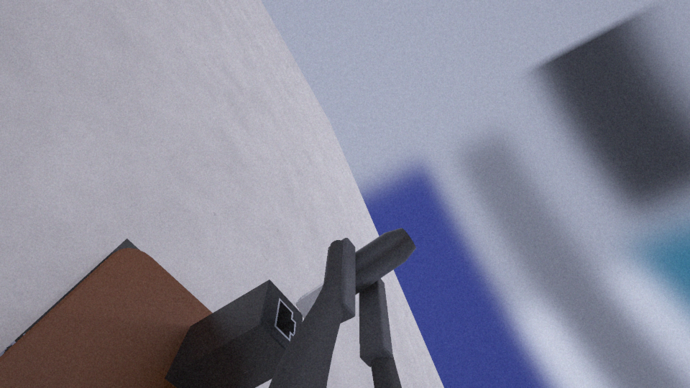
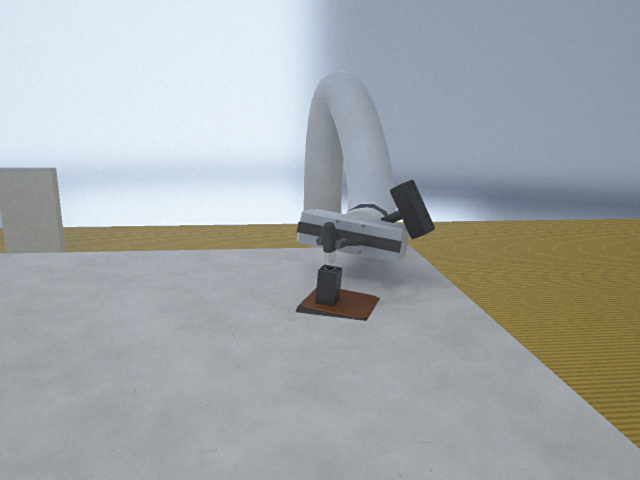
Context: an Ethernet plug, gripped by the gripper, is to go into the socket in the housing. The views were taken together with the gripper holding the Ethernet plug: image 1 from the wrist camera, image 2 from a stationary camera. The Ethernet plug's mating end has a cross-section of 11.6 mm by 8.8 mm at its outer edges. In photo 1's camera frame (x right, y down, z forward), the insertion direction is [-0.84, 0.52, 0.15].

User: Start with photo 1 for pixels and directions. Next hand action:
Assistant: Tilt the Ethernet plug's tail end 4° down in the image and 12° closer to the camera, pivoting on its tip. Roll it 29° counterclockwise, as seen from its tail end. Move the Ethernet plug 1.4 mm closer to the camera. Then slide it straight in.
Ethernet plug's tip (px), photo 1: (302, 308)
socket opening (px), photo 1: (284, 318)
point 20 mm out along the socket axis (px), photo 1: (330, 292)
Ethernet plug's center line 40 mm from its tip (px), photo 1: (393, 247)
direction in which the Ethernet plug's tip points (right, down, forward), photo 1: [-0.84, 0.54, -0.07]
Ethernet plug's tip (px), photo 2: (330, 262)
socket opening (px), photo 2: (330, 268)
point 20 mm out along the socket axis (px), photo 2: (332, 251)
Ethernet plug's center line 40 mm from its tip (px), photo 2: (329, 229)
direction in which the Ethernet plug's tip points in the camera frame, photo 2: [0.04, 0.91, 0.42]
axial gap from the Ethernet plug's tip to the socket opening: 7.3 mm
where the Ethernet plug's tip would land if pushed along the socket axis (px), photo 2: (329, 268)
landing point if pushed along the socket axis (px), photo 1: (285, 317)
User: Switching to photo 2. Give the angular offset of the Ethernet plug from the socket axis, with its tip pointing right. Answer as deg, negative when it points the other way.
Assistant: +7
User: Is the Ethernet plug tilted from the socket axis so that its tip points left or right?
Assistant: right
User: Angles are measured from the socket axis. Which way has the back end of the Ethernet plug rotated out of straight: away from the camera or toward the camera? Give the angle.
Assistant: Toward the camera, 11°
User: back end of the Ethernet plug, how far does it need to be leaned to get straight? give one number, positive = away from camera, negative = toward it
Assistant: +11°
